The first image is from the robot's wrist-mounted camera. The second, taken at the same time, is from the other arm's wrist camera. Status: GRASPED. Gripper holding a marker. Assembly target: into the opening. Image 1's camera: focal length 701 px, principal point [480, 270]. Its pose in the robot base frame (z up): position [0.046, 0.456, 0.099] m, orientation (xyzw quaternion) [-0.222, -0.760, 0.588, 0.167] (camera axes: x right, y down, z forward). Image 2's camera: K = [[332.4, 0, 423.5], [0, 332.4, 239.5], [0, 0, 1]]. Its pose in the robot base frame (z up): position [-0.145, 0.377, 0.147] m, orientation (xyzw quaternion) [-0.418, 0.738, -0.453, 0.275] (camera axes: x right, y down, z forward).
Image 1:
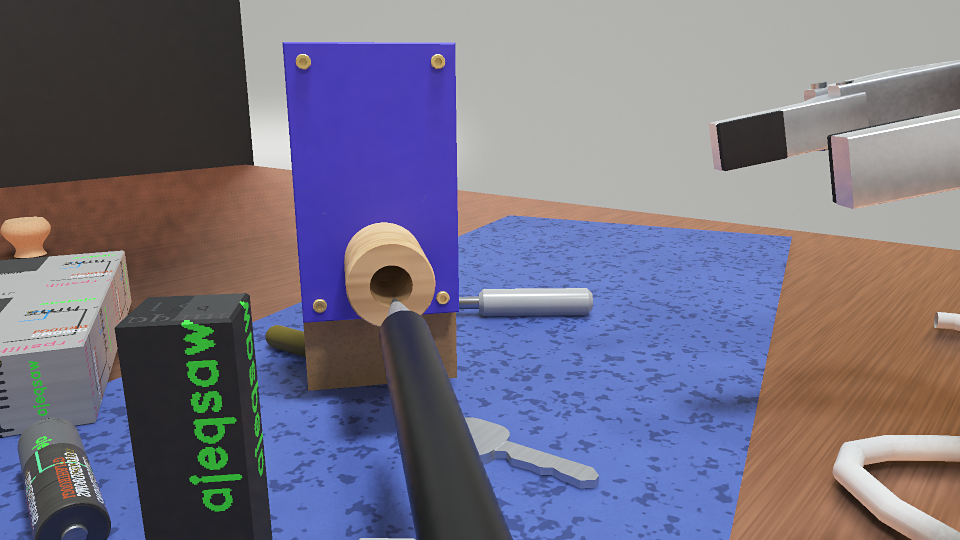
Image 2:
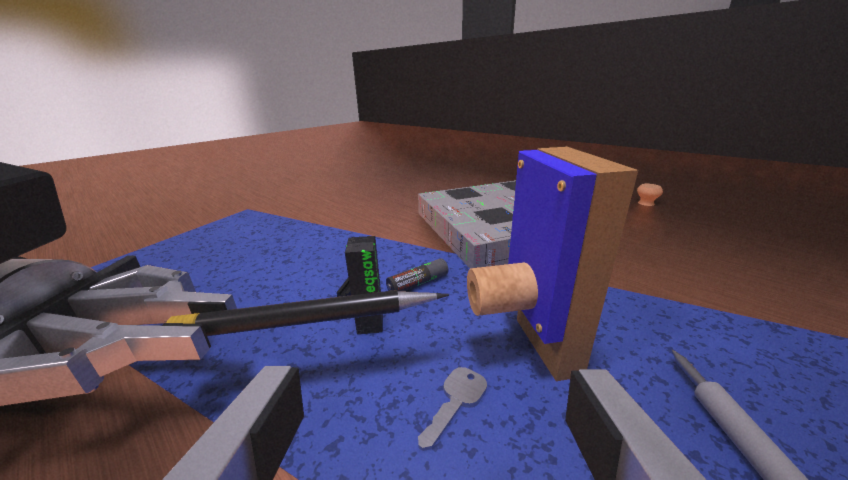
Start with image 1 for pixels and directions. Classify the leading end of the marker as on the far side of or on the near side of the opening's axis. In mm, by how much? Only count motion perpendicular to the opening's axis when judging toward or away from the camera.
0 mm

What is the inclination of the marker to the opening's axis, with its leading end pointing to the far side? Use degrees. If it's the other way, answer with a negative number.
0

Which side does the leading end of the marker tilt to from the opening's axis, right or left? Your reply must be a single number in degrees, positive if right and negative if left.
0
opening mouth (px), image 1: [391, 286]
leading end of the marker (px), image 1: [394, 300]
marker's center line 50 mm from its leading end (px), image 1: [416, 376]
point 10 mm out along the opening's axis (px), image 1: [394, 296]
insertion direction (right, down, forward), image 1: [-0.20, -0.25, 0.95]
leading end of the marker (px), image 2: [448, 294]
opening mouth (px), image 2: [473, 292]
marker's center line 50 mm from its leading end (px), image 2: [350, 306]
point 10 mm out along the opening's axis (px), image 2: [454, 294]
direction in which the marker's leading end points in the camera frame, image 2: [0.99, -0.10, 0.13]
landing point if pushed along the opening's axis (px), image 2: [473, 291]
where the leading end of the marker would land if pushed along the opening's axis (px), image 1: [390, 286]

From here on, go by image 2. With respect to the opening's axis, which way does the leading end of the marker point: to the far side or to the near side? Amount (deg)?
0°

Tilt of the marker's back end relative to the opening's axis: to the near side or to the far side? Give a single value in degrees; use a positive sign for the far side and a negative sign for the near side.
0

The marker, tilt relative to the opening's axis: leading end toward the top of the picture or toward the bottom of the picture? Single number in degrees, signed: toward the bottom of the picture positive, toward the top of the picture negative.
0
